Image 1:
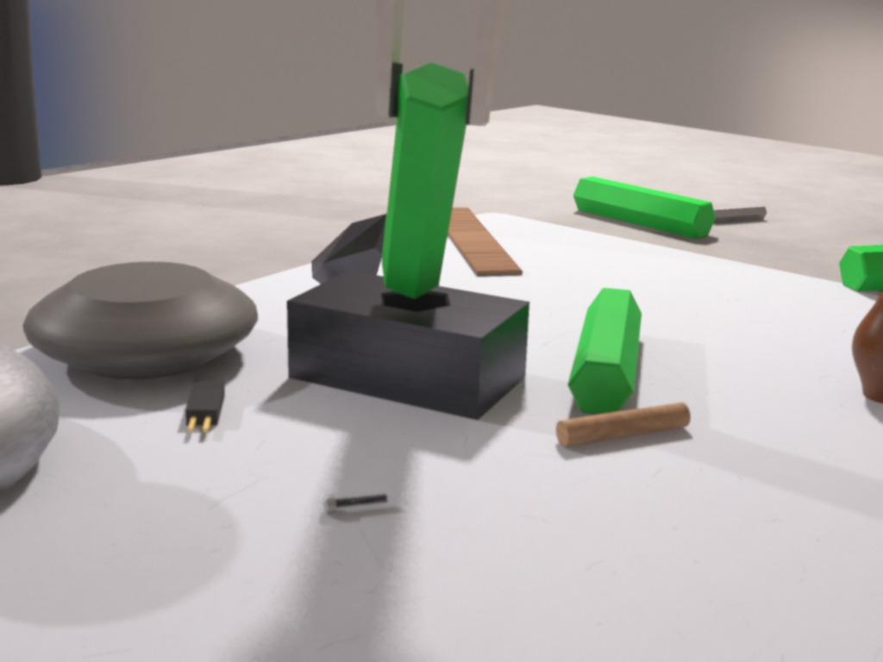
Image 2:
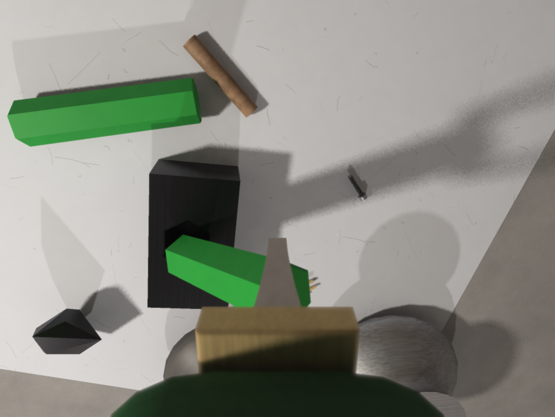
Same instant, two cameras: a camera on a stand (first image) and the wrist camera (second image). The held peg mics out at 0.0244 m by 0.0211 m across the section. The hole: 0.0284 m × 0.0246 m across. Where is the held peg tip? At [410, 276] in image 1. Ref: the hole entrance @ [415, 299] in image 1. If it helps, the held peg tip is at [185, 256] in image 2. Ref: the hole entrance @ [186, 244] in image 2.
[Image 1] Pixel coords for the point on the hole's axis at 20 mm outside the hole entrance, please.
[416, 250]
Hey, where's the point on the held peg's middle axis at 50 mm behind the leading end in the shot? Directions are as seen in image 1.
[422, 183]
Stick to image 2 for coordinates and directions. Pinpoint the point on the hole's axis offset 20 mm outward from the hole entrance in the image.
[183, 261]
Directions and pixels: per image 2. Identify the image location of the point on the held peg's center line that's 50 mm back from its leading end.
[228, 272]
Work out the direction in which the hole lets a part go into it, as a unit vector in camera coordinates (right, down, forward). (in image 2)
[-0.13, -0.35, 0.93]
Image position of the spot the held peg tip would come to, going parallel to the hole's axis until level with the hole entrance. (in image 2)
[186, 249]
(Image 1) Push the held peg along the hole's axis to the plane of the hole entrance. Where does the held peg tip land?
[409, 298]
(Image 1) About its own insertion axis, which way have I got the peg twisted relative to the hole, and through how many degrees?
Counterclockwise, through 7.1 degrees.
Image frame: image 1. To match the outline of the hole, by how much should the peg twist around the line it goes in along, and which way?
Clockwise, 7.1°.
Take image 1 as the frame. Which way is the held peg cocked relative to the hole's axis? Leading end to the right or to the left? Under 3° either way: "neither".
left
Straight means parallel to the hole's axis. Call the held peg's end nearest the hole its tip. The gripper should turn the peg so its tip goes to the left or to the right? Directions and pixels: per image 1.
So the tip goes to the right.
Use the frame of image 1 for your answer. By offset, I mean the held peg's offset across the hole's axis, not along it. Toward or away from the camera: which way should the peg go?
Toward the camera
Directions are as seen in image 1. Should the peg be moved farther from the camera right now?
No
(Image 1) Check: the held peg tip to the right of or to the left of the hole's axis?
left
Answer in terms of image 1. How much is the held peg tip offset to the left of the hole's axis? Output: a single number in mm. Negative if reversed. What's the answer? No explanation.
2.3
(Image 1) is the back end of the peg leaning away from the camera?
no
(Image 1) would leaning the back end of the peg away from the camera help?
yes
